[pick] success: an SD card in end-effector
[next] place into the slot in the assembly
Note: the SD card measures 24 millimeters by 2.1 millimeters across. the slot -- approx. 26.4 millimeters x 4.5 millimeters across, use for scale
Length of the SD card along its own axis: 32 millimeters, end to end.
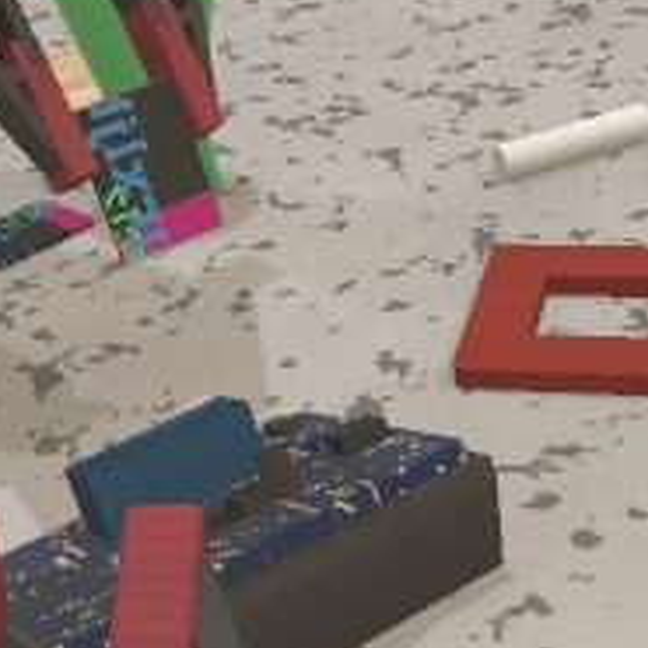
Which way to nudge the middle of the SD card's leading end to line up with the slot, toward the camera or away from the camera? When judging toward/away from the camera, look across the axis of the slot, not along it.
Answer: Toward
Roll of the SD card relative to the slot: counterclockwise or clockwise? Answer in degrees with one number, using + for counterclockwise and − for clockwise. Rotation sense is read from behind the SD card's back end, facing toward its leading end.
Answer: 5
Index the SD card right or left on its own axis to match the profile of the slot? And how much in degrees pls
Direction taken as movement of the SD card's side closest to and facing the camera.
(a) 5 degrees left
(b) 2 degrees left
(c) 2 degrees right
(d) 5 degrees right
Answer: a
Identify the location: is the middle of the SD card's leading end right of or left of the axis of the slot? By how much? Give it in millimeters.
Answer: 16.6 mm right
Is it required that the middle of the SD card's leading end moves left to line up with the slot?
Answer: Yes
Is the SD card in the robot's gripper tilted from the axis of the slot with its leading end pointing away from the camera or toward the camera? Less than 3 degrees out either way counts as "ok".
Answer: ok
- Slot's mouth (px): (155, 434)
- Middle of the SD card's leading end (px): (174, 245)
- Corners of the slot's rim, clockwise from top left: (90, 462), (210, 406), (219, 408), (98, 464)
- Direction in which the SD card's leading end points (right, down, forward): [0.31, 0.91, 0.28]
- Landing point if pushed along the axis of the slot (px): (221, 372)
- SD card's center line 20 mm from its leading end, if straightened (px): (140, 151)
